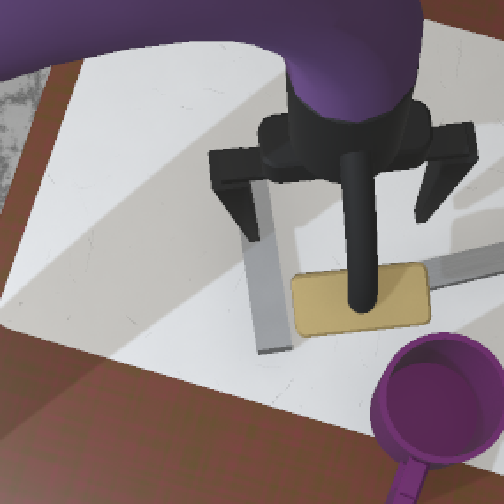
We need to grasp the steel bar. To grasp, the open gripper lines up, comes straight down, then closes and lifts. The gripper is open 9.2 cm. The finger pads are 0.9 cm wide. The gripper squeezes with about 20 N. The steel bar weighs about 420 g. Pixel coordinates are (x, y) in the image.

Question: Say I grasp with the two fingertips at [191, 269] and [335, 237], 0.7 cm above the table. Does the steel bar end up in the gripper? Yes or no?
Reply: Yes
